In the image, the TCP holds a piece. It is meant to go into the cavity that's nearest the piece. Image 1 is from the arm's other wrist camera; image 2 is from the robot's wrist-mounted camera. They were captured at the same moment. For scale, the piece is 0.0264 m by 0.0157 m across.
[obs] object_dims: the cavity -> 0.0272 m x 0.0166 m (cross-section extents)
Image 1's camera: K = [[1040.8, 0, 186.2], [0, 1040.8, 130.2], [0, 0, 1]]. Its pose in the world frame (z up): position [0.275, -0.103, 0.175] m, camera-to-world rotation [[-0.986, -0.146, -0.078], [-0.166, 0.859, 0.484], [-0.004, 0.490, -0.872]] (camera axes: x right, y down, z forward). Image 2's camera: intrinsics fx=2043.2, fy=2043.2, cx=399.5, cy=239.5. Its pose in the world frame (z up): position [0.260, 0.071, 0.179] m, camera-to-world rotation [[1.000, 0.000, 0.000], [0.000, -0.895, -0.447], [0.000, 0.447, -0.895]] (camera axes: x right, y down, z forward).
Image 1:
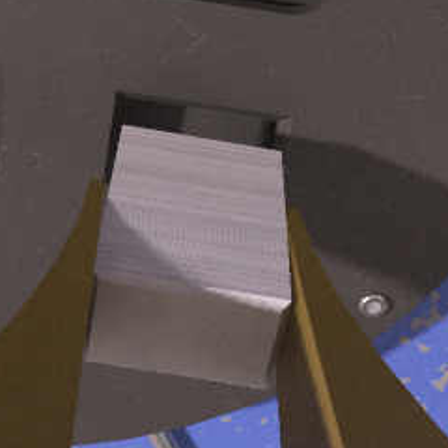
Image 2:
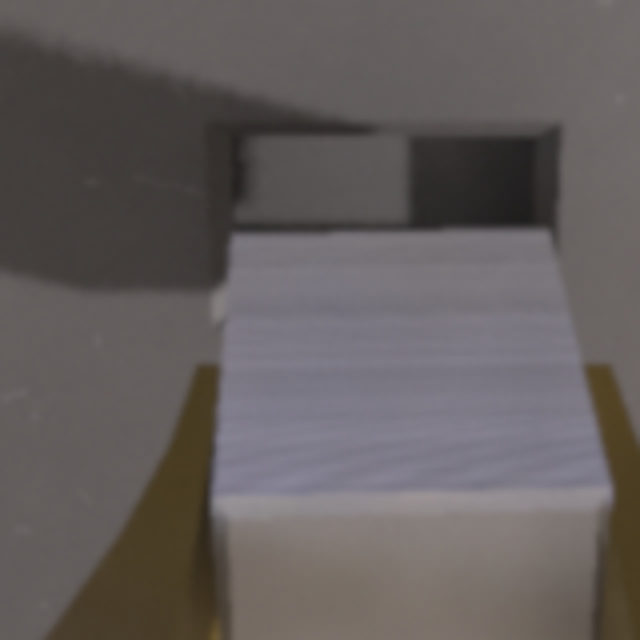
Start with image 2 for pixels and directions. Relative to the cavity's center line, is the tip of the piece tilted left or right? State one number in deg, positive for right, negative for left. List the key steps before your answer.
Tip at (390, 309)
30 mm back along its center line: (405, 507)
If it were straight, that would be at (388, 508)
The difference has a component of 17.0 px right
At about 13.89 px/mm, that's 17.0 / 13.89 = 1.2 mm
Its tail end leans asin(1.2 / 30) = 2° that way, so its tip points left
Answer: -2

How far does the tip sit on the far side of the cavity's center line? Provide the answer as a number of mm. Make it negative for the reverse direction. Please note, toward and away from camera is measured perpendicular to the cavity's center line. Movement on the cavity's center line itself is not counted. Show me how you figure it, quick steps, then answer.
Image 2: tip at (390, 309), cavity at (383, 228)
Image 1: tip at (194, 175), cavity at (195, 154)
Let g be the gap along the axis, d the offset away from image 2's camera, and s the offset to the right in image 2
s ≈ 0.7 mm
In image 2 it looks 6.9 mm out along the axis: 0.44 g + 0.9 d = 6.9
In image 1 it looks 3.6 mm out along the axis: 0.51 g - 0.85 d - 0.16 s = 3.6
Solving: g = 11.1 mm, d = 2.3 mm
Answer: +2.3
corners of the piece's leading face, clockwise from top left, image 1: (128, 127), (274, 152), (257, 220), (117, 197)
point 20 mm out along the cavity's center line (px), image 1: (196, 217)
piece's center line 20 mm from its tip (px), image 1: (189, 244)
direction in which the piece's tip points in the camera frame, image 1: [0.04, -0.49, 0.87]
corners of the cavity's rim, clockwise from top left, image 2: (227, 143), (538, 143), (532, 309), (234, 309)
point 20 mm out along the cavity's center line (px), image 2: (381, 337)
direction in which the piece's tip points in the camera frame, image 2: [-0.04, -0.44, 0.90]
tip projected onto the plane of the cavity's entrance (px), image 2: (391, 251)
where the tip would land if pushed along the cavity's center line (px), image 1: (194, 142)
